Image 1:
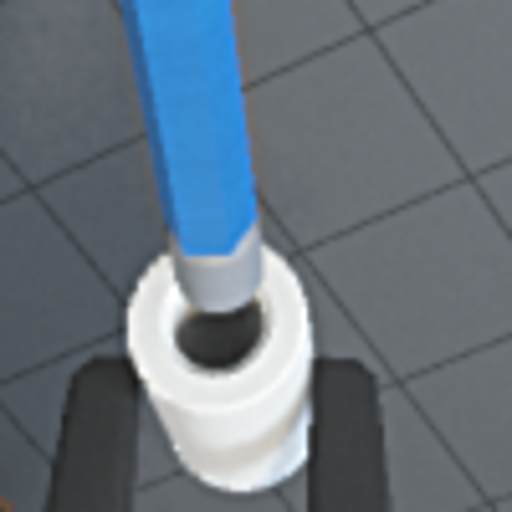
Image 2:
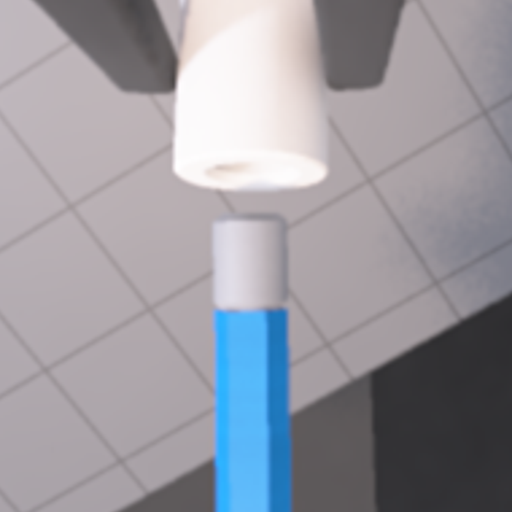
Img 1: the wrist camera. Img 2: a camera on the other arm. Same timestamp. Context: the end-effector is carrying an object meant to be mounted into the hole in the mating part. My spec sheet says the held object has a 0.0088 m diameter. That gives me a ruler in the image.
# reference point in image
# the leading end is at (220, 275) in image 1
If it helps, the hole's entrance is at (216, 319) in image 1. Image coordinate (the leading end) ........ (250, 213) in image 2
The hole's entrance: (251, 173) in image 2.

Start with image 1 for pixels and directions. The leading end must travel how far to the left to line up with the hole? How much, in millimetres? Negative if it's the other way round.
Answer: 1.6
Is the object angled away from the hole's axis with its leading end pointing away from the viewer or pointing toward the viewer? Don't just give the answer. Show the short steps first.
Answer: If it were straight, the object would be seen about 18° from end-on
It's seen about 28° from end-on
Its back end leans 28 - 18 = 10° away from the viewer, so its leading end points toward the viewer
=> toward
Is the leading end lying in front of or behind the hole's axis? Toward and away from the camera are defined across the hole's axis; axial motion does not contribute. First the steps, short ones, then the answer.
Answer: Image 1: leading end at (220, 275), hole at (216, 319)
Image 2: leading end at (250, 213), hole at (251, 173)
Let g be the gap along the axis, d the offset away from image 1's camera, and s the offset to the right in image 1
s ≈ 1.6 mm
In image 1 it looks 3.9 mm out along the axis: 0.28 g + 0.96 d - 0.01 s = 3.9
In image 2 it looks 4.7 mm out along the axis: 0.97 g + 0.21 d + 0.11 s = 4.7
Solving: g = 4.0 mm, d = 2.9 mm
=> behind
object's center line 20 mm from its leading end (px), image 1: (203, 171)
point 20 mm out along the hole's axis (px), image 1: (197, 258)
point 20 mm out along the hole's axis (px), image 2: (248, 345)
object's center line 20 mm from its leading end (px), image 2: (252, 381)
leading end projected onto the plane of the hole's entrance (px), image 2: (250, 180)
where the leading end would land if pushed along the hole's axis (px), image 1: (223, 287)
